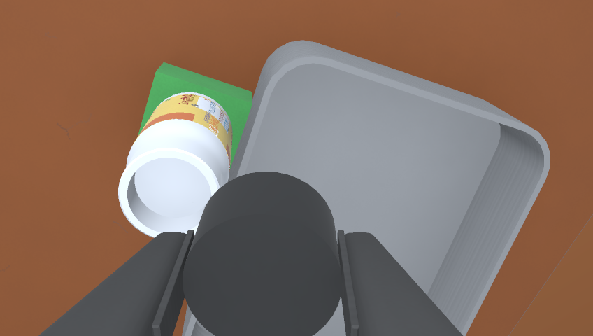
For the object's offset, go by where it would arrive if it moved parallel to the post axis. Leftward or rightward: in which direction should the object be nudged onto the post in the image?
Leftward
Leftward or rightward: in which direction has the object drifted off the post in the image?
Rightward
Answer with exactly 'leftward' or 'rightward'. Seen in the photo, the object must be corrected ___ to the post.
leftward
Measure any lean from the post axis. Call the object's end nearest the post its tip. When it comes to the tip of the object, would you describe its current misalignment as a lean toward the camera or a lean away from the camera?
Toward
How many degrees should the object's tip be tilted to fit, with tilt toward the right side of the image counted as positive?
-4.3°
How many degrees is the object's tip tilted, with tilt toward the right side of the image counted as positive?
4.3°
